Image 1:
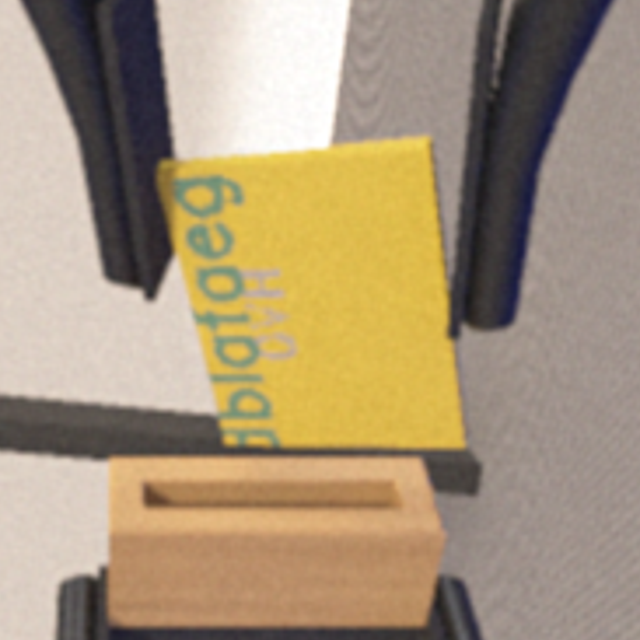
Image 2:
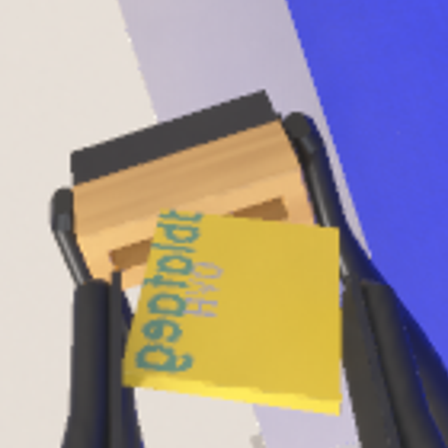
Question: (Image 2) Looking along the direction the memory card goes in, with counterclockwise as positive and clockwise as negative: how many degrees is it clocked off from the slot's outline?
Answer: -19°

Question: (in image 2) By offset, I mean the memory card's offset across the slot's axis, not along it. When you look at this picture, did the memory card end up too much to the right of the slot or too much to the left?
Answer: right

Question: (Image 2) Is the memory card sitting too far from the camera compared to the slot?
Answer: No

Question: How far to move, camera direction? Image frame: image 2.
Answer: 3.0 mm away from the camera.

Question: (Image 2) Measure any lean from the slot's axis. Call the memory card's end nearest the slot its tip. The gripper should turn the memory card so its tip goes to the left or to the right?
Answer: So the tip goes to the left.
